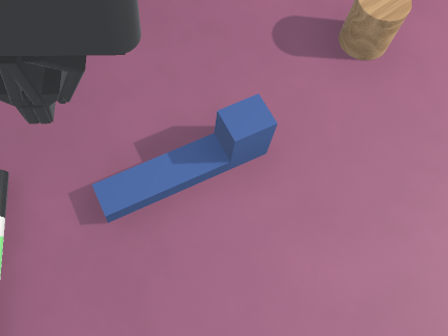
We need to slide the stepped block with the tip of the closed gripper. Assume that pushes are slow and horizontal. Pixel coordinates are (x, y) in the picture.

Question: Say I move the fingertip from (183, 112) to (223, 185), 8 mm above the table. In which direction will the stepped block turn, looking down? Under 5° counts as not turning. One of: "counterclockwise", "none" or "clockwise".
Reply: clockwise
